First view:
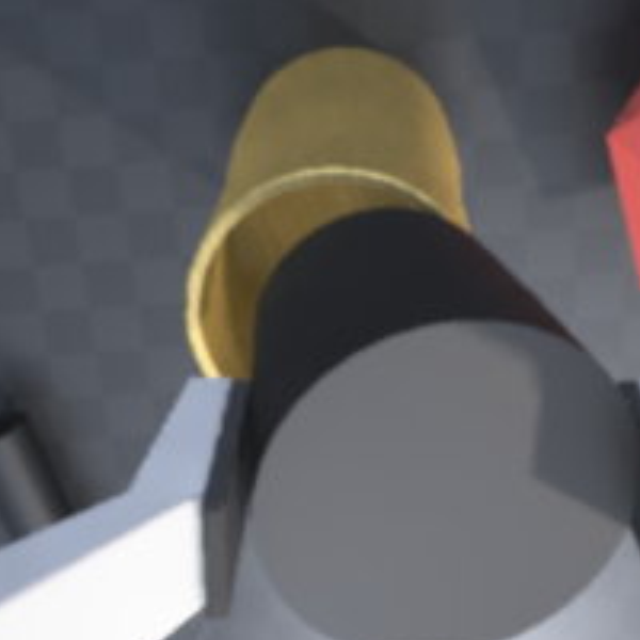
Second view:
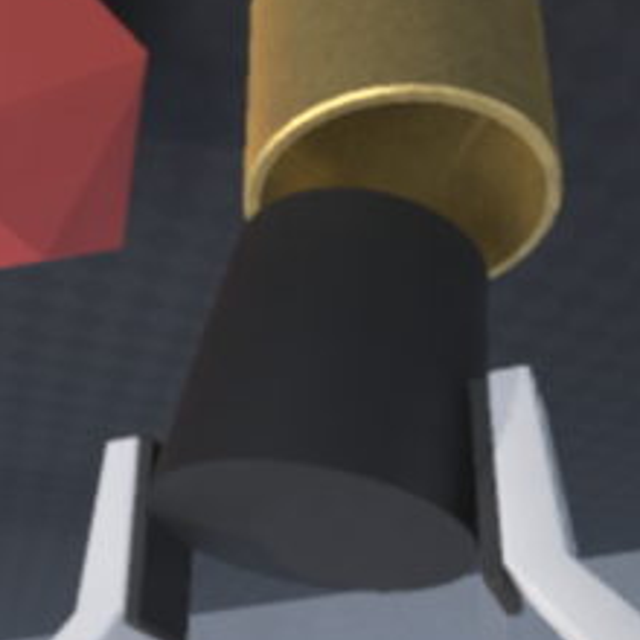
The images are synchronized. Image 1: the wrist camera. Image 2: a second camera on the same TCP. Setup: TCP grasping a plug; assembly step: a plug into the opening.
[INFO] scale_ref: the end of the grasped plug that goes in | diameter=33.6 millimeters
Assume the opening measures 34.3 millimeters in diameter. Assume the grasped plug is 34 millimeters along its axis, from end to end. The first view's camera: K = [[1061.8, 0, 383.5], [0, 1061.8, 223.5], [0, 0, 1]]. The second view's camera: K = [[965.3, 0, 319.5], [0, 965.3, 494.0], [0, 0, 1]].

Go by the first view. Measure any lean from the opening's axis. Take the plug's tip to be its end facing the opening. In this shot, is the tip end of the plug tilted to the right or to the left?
It's tilted to the left.

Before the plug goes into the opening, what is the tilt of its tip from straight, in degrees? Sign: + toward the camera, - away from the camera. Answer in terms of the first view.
+3.0°

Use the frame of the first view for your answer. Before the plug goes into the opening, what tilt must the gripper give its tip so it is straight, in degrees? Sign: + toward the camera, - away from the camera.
-3.0°

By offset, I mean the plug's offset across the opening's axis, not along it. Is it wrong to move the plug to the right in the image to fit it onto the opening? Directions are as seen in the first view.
Yes

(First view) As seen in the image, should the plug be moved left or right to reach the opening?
Left

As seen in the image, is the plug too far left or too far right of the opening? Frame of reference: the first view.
Too far right

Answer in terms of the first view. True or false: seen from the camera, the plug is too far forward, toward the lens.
True

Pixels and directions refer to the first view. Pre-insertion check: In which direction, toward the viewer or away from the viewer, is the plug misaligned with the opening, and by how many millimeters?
Toward the viewer, 1.4 mm

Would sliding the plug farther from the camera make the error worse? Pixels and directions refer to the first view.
No
